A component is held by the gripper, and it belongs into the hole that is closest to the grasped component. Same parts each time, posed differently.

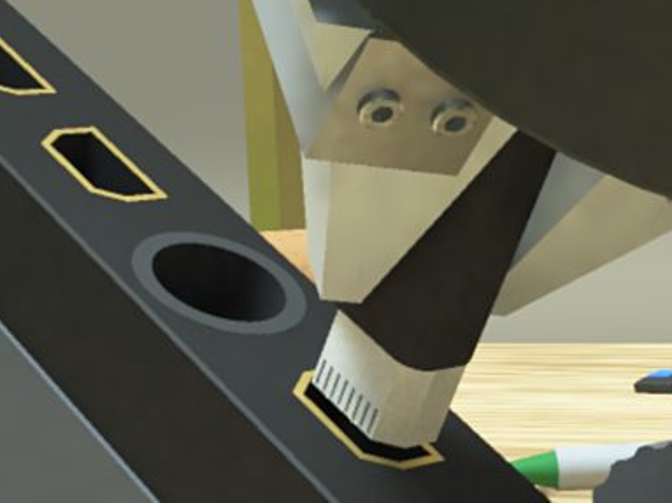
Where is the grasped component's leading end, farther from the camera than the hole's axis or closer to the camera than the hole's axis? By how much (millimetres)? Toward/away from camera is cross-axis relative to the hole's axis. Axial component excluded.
closer, 0.1 mm

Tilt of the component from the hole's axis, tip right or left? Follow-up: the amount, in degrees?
0°

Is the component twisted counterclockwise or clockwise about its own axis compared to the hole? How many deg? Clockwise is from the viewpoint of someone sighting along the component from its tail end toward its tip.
0°

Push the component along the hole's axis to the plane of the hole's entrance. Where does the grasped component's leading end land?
x=361, y=419

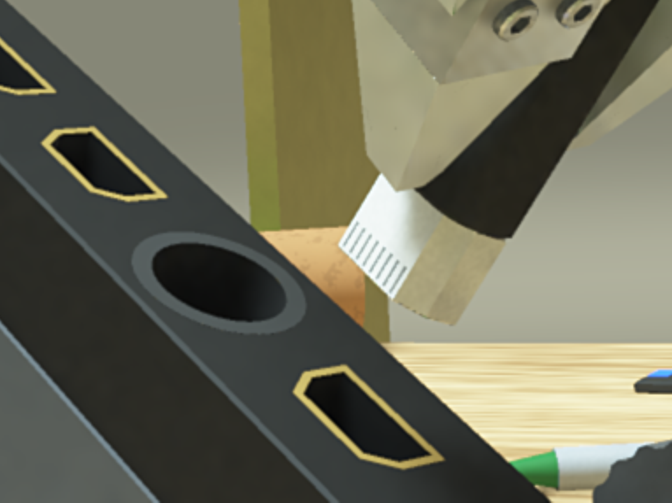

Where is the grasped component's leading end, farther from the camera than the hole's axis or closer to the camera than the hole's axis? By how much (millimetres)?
closer, 3.8 mm

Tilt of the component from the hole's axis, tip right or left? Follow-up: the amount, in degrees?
left, 10°

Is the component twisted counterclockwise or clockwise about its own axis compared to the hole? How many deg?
clockwise, 8°

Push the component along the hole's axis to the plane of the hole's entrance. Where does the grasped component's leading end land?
x=333, y=425

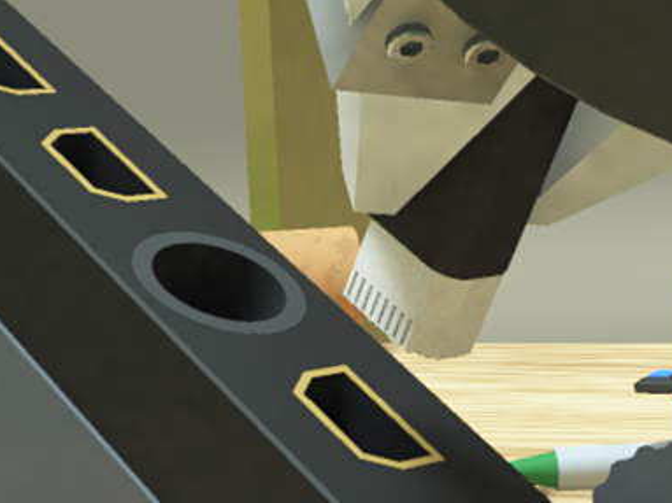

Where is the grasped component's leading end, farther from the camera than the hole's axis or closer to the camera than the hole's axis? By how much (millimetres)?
closer, 0.2 mm

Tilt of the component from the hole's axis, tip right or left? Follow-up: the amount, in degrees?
0°

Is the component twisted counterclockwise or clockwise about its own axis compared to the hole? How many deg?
0°

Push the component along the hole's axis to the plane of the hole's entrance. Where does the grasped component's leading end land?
x=359, y=418

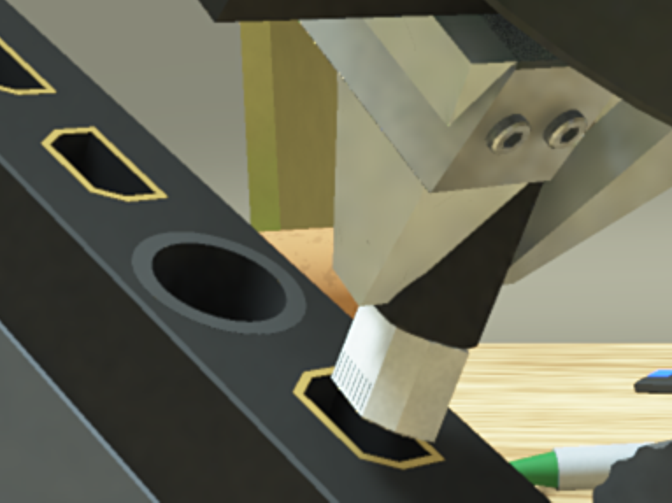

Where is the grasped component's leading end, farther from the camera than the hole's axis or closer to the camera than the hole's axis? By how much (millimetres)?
closer, 4.9 mm

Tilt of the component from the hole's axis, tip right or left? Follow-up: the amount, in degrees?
0°

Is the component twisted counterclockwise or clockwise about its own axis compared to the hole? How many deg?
clockwise, 27°

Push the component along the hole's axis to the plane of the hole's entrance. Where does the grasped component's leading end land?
x=363, y=442
